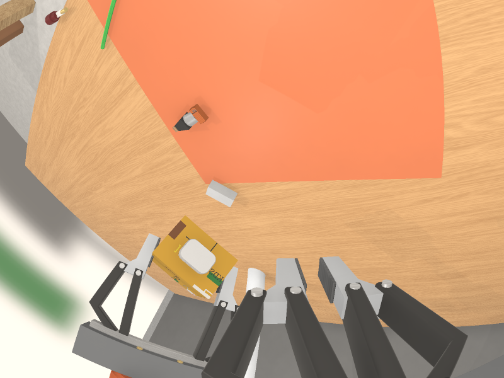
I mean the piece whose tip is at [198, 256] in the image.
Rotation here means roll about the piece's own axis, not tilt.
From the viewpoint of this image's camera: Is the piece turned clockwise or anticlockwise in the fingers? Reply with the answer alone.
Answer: Clockwise
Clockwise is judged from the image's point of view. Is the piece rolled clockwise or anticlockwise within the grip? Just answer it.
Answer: Clockwise
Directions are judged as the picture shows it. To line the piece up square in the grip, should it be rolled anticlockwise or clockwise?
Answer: Anticlockwise
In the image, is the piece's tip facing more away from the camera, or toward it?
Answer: Toward
